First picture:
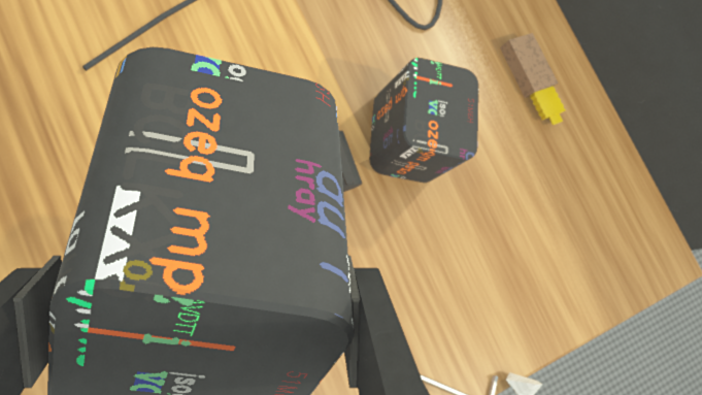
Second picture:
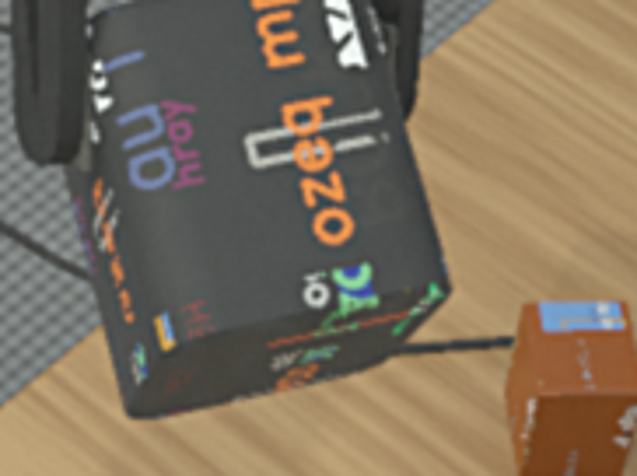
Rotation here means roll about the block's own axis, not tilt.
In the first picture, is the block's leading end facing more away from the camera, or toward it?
Away
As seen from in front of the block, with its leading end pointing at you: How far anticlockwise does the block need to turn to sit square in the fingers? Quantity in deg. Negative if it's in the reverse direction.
-16.5
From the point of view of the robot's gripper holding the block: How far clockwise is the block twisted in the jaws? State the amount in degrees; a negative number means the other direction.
+16.5
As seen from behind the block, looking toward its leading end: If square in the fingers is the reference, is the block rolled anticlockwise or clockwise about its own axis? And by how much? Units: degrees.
16.5° clockwise
